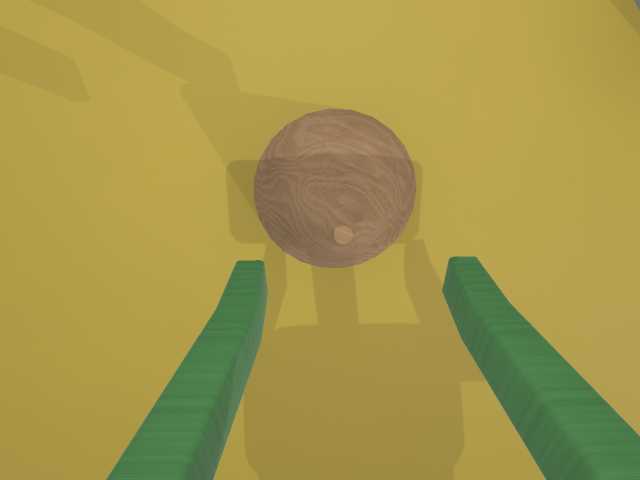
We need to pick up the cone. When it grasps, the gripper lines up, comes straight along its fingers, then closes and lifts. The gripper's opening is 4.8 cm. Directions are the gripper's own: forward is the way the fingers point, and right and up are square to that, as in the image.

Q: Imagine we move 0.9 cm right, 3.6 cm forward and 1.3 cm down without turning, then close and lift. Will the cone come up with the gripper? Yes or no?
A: No

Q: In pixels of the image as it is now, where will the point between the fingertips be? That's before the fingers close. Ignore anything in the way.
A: [370, 239]

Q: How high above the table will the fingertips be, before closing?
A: 2.9 cm
